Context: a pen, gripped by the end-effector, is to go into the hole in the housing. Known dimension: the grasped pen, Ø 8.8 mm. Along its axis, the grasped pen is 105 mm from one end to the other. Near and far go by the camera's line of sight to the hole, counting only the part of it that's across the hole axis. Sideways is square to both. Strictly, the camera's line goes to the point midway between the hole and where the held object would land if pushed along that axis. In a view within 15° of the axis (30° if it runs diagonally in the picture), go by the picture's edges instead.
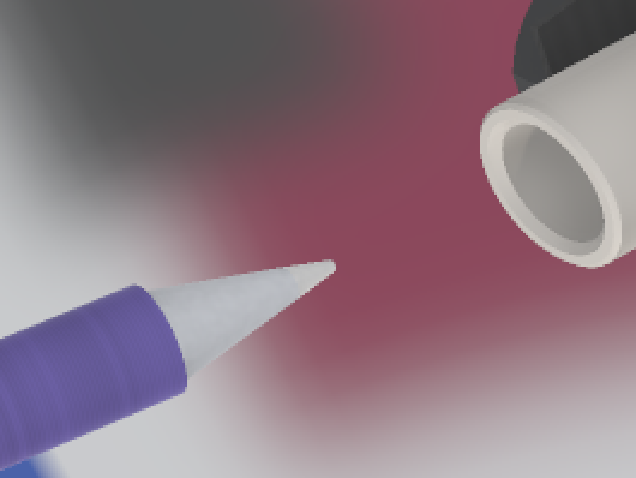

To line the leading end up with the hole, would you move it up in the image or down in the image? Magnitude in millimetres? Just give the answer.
2.5 mm down
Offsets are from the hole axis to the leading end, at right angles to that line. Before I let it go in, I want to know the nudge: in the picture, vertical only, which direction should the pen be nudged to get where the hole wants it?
Down
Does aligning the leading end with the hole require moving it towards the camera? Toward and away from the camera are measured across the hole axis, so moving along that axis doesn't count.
no
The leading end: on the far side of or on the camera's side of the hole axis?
camera's side
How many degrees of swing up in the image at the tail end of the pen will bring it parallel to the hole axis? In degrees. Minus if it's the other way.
-5
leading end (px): (332, 265)
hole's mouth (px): (543, 187)
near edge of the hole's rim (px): (576, 170)
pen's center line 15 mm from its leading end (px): (162, 336)
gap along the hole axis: 20.1 mm
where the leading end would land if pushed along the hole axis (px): (539, 153)
